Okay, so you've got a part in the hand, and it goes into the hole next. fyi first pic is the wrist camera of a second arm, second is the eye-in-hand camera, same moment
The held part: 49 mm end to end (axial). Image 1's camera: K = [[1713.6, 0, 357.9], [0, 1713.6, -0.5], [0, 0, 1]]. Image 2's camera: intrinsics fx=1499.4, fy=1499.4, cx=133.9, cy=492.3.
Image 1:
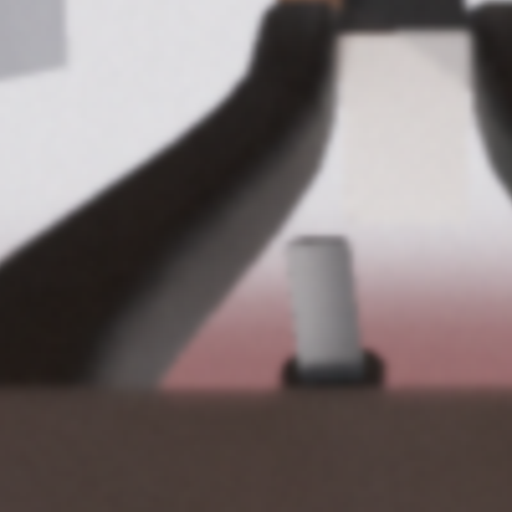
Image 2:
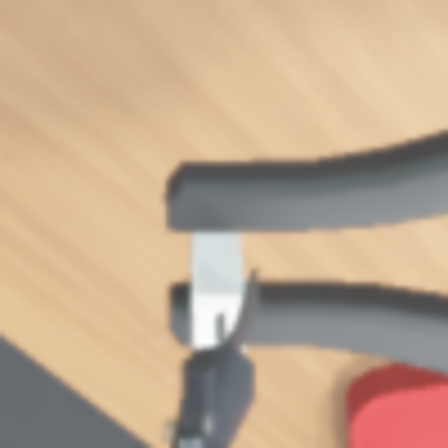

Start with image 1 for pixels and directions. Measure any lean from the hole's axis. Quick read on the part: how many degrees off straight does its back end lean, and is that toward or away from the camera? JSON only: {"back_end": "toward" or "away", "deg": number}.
{"back_end": "away", "deg": 17}
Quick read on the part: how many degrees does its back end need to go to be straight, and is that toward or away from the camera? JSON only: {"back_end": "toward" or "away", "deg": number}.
{"back_end": "toward", "deg": 17}
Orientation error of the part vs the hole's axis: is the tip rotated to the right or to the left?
Left
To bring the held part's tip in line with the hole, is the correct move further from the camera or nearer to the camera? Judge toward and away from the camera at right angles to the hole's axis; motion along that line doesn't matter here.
Further
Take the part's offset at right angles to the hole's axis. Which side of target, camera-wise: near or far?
Near.
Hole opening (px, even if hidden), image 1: (406, 210)
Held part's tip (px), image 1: (317, 238)
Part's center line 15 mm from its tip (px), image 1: (331, 366)
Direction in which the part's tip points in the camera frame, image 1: [-0.08, -0.86, -0.51]
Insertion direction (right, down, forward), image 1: [-0.02, -0.97, -0.25]
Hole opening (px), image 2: (220, 331)
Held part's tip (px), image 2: (254, 284)
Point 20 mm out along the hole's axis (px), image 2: (229, 445)
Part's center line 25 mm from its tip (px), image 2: (202, 434)
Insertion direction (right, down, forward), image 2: [-0.01, -0.72, 0.70]
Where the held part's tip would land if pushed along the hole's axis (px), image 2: (254, 278)
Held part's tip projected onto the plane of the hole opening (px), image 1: (317, 228)
